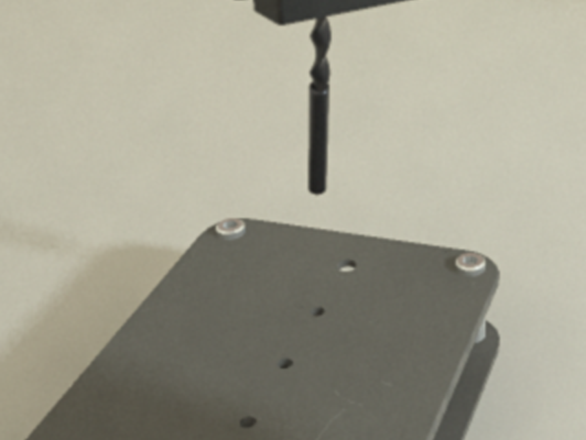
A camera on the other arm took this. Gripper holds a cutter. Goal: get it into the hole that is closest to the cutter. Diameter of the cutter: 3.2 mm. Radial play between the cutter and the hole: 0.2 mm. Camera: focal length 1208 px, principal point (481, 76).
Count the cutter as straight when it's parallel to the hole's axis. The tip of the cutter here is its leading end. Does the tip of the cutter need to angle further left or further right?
Further right
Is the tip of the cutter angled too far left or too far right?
Too far left
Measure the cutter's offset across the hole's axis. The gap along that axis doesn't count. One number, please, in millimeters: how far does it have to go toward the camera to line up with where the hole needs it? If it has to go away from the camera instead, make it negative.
-2 mm
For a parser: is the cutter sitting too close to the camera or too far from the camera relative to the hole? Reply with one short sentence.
It is too close to the camera.
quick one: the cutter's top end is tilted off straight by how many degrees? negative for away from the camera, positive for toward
+23°
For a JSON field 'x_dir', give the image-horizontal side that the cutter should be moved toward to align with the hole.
right
